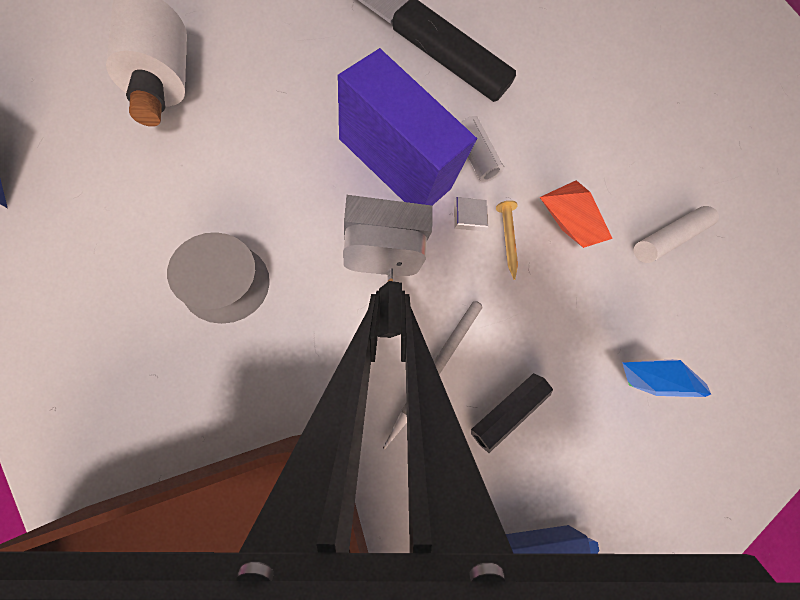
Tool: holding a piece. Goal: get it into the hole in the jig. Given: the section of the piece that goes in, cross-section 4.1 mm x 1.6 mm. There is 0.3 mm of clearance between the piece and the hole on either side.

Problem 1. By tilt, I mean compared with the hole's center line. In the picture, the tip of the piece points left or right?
left
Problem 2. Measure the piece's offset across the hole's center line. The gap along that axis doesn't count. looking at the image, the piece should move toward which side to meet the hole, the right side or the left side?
the right side
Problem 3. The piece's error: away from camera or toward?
Away from the camera.
